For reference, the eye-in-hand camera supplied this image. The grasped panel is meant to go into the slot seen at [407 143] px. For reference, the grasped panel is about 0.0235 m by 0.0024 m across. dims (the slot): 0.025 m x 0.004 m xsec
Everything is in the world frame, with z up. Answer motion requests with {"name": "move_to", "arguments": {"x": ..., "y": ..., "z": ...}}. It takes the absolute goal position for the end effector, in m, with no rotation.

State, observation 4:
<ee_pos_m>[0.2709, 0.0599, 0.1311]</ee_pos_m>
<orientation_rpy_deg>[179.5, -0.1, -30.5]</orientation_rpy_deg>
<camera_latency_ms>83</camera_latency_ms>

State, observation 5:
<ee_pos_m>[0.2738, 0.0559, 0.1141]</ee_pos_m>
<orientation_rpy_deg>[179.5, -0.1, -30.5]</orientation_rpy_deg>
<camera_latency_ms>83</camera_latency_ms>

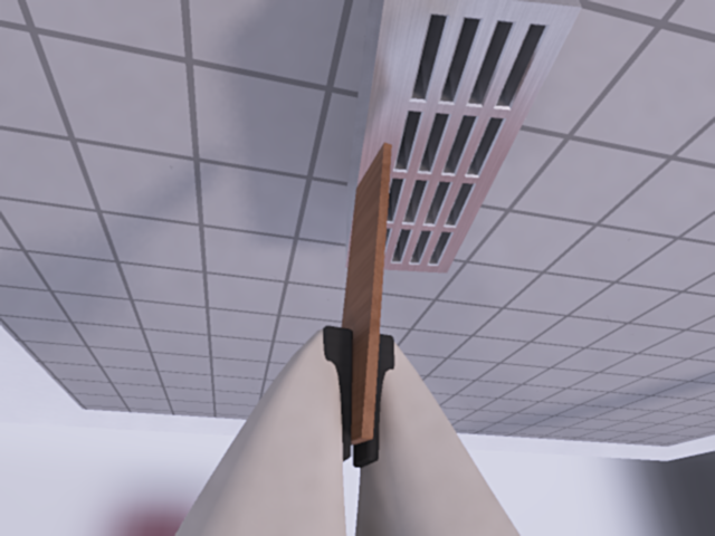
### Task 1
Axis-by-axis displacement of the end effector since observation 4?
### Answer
[0.0029, -0.0040, -0.0170]
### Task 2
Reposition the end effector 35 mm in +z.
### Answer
{"name": "move_to", "arguments": {"x": 0.2738, "y": 0.0559, "z": 0.1491}}
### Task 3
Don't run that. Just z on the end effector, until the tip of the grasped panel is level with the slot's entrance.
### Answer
{"name": "move_to", "arguments": {"x": 0.2738, "y": 0.0559, "z": 0.1031}}
